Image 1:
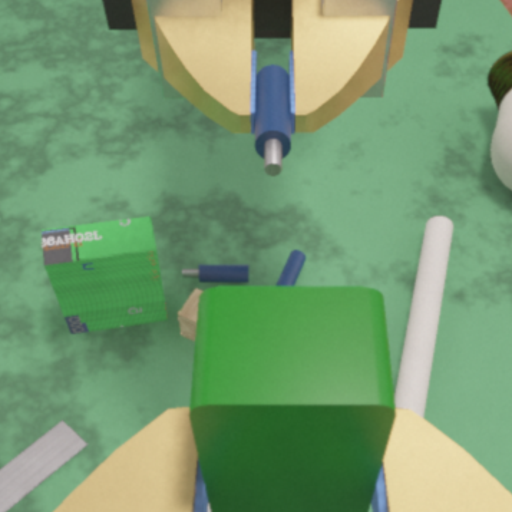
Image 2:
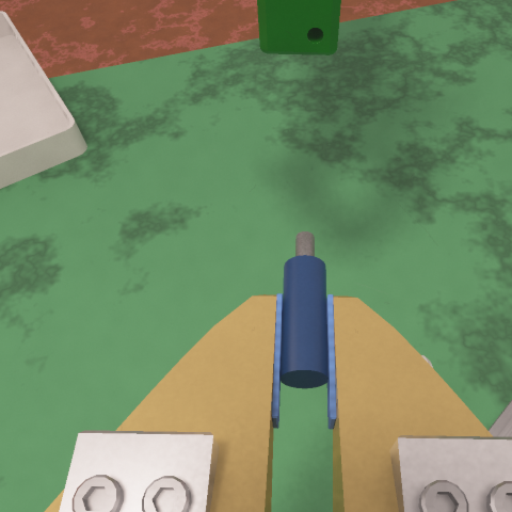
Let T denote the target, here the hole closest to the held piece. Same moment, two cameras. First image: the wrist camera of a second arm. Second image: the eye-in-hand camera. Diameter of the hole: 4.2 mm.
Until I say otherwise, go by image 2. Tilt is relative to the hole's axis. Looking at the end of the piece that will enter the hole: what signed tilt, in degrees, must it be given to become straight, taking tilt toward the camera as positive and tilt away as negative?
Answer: 2°
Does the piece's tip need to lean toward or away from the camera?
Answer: It needs to lean toward the camera.
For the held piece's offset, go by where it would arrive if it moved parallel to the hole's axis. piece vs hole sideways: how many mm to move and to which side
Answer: 1.7 mm, right
